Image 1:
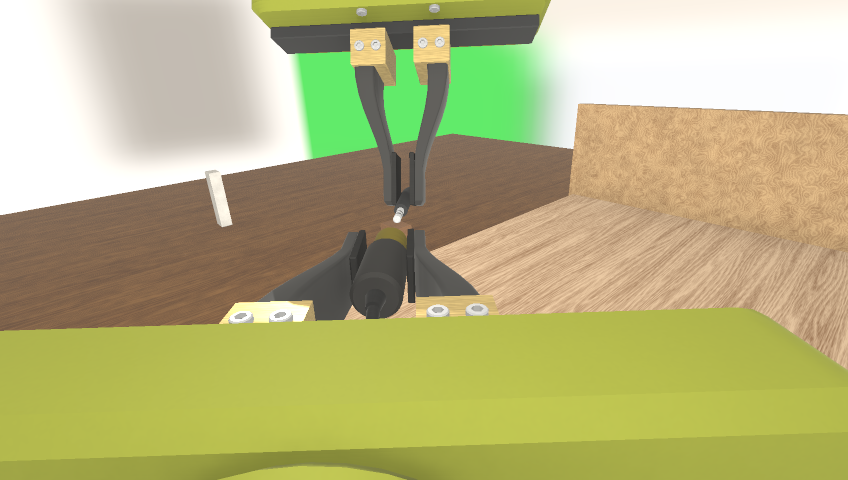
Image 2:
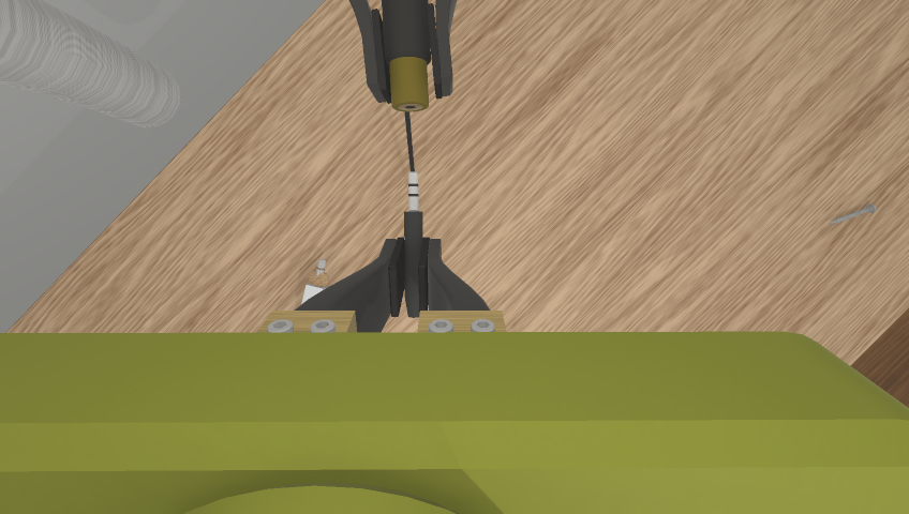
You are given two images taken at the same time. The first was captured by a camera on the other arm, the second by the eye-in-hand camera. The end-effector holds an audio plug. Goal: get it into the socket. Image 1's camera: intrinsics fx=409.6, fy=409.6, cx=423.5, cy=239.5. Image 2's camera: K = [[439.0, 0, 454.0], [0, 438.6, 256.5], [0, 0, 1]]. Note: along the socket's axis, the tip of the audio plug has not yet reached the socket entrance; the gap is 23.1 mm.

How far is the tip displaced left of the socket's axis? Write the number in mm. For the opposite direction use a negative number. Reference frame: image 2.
0.2

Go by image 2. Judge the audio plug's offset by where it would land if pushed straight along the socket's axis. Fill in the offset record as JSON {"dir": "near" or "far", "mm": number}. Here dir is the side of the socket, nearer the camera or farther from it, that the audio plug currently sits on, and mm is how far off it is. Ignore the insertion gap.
{"dir": "near", "mm": 1.8}

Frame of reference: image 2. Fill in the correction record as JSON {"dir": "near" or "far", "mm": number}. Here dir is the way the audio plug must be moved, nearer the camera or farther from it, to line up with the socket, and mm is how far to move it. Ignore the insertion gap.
{"dir": "far", "mm": 1.8}

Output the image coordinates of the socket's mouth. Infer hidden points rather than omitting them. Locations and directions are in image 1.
x=391, y=242

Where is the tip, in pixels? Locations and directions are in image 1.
x=396, y=219

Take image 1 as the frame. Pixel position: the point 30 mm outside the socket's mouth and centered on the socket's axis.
x=398, y=218

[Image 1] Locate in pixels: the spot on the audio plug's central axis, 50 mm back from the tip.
x=409, y=191

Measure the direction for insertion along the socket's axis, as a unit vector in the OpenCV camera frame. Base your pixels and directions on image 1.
[-0.03, 0.36, -0.93]

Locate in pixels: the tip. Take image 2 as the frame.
x=413, y=172

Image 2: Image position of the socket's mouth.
x=410, y=107

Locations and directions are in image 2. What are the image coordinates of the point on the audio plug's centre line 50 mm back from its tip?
x=414, y=311

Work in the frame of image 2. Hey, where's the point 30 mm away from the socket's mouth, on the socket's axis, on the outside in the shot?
x=414, y=192

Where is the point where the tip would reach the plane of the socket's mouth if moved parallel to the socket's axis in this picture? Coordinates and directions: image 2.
x=409, y=105

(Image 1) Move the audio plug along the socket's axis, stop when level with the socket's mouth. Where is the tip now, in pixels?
x=391, y=238
